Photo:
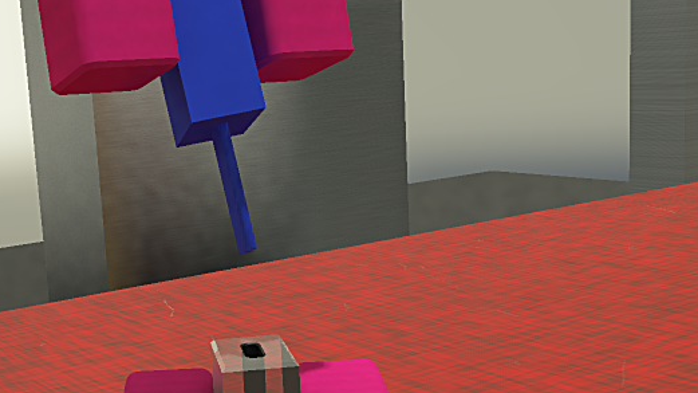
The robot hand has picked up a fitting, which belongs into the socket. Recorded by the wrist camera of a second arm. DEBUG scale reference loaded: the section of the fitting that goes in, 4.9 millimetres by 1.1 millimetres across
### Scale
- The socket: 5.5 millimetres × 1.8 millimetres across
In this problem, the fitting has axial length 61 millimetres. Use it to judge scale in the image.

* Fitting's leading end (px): (248, 251)
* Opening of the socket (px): (252, 350)
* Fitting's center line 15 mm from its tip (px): (213, 105)
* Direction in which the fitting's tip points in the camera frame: [0.23, 0.97, -0.06]
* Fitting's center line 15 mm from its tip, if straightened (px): (239, 98)
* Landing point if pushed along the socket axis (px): (253, 353)

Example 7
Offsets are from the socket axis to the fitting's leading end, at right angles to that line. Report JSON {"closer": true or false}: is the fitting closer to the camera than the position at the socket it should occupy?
{"closer": true}

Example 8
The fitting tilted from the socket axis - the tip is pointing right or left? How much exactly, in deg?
10 degrees right

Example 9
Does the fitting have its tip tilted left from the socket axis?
No

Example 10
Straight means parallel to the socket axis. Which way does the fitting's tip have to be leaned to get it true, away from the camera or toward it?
Away

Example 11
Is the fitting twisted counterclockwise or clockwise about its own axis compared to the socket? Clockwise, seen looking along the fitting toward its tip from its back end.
Counterclockwise

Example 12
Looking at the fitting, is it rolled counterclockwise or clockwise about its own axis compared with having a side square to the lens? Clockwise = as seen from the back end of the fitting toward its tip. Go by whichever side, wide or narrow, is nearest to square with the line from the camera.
Counterclockwise
